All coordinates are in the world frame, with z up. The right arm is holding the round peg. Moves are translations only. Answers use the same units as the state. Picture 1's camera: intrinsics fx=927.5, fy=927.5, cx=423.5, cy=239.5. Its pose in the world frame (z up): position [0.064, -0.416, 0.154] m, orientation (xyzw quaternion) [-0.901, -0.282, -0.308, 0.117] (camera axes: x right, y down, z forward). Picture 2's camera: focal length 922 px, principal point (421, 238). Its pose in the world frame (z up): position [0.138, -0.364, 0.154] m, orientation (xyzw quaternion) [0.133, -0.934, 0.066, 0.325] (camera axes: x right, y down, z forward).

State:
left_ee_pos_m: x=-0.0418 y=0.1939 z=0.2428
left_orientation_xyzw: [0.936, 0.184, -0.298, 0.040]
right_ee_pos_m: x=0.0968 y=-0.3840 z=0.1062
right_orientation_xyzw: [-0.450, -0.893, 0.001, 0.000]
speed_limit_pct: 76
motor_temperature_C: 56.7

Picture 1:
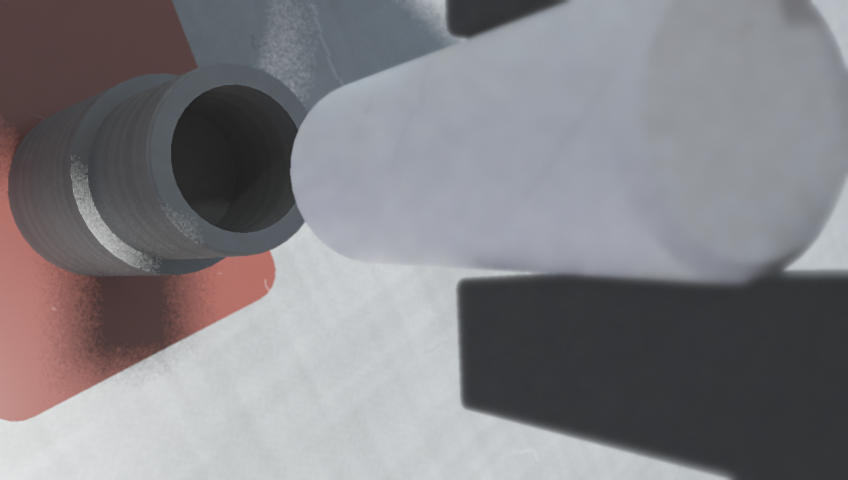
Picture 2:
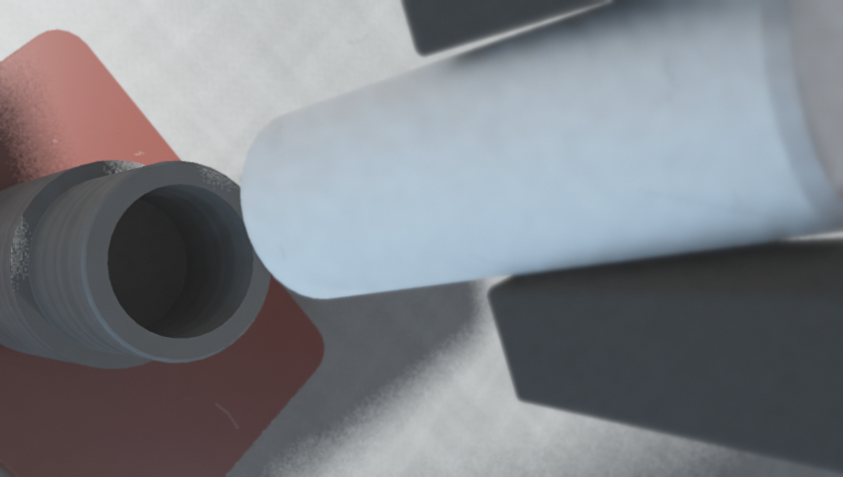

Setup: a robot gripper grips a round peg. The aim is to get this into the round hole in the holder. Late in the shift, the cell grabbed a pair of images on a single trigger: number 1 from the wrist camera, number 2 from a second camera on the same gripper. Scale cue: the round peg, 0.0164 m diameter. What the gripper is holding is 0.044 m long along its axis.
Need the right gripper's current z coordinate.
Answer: 0.1062 m
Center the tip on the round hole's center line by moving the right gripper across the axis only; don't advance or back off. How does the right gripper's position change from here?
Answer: x=-0.0017 y=0.0040 z=0.0000
